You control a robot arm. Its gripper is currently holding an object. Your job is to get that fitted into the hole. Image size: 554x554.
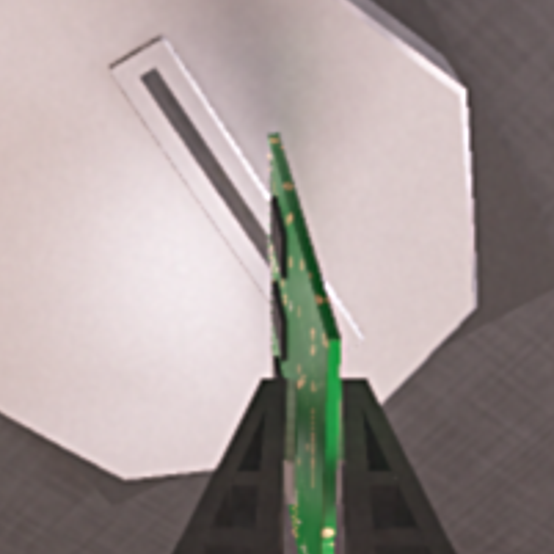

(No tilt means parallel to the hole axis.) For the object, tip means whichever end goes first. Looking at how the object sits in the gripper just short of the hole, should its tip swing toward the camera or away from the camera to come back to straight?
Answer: Its tip should swing 4.8° away from the camera.

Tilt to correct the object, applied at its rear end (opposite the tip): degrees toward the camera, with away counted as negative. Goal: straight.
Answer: 4.8°

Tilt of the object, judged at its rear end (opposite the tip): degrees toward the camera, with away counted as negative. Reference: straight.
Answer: -4.8°

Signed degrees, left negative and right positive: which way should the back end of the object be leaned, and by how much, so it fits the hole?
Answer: -4.8°

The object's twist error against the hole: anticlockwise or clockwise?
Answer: The twist error is clockwise.

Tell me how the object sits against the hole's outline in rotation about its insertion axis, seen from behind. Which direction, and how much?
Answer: Clockwise, 29.6 degrees

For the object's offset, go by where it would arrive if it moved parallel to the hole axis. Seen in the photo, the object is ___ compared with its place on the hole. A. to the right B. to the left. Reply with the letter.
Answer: A

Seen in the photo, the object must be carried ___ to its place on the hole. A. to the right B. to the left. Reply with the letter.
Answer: B

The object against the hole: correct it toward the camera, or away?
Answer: toward the camera

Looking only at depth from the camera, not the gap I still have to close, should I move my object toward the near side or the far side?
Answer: Toward the near side.
